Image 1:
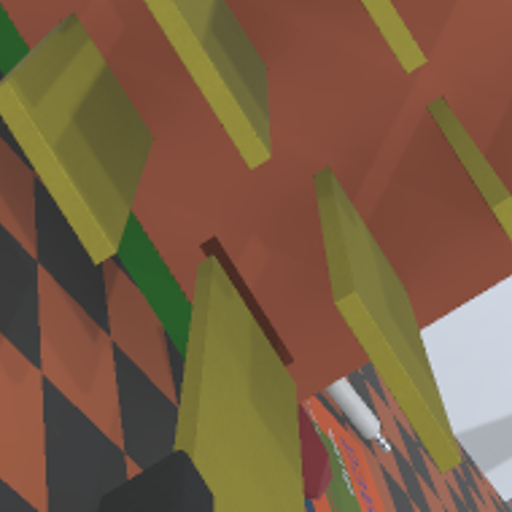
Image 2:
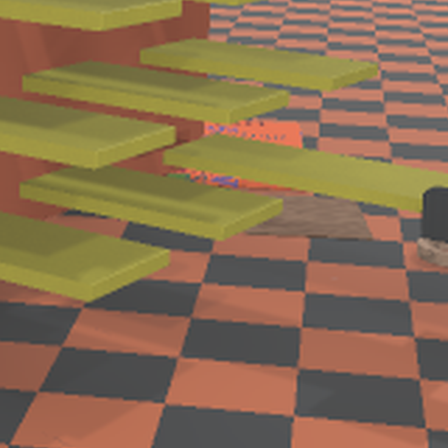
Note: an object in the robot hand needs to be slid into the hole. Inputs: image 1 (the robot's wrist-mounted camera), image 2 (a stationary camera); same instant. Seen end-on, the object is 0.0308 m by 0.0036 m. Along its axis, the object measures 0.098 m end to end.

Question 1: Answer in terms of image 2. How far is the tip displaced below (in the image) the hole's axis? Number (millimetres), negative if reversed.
-0.1
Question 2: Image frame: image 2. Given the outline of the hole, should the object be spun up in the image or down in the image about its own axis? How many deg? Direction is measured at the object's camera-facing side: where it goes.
0°
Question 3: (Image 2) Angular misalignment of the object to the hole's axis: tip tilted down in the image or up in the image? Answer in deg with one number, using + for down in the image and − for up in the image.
0
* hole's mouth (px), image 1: [246, 303]
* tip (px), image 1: [247, 323]
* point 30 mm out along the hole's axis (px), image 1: [245, 378]
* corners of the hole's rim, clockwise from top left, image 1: [198, 245], [215, 235], [294, 361], [278, 371]
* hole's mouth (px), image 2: [163, 143]
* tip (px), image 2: [190, 147]
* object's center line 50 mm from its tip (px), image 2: [349, 176]
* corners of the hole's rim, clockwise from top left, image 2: [135, 145], [191, 128], [190, 141], [135, 159]
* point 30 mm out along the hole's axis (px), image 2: [254, 159]
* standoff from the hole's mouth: 8.9 mm
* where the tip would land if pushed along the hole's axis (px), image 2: [163, 143]
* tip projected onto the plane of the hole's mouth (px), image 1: [247, 303]
